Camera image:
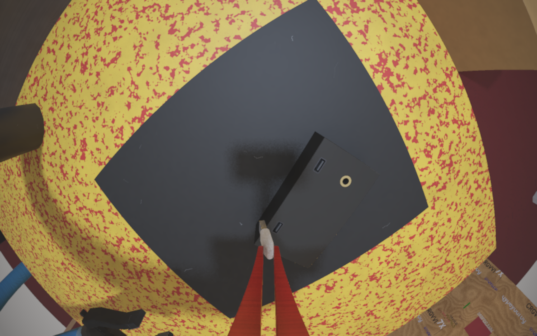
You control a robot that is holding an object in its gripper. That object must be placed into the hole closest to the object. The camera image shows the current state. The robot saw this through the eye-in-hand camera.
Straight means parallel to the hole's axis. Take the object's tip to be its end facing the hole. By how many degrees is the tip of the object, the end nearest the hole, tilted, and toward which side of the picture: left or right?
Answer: 12° to the left

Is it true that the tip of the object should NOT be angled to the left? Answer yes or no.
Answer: yes

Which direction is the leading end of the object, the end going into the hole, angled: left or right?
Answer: left

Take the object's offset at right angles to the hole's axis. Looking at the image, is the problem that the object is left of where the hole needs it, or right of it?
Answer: It's left of it.

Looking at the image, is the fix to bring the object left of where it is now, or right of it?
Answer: The fix is to bring it right.

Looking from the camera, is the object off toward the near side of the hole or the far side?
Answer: Near side

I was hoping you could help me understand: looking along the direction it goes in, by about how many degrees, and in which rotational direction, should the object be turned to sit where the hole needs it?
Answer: 30° clockwise

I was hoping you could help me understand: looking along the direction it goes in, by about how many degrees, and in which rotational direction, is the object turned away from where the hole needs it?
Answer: 30° counterclockwise

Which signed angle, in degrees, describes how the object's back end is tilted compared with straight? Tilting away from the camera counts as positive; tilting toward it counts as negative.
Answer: +11°

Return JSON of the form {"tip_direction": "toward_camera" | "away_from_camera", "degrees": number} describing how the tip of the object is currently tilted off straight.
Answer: {"tip_direction": "toward_camera", "degrees": 11}
